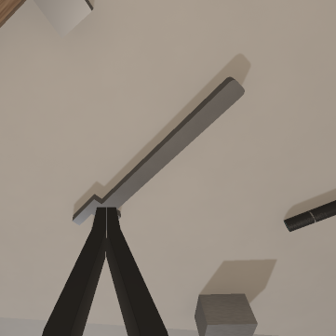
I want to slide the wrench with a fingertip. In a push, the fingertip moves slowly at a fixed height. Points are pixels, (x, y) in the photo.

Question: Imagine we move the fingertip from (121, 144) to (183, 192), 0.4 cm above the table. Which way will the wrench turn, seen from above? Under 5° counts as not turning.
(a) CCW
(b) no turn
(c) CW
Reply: c
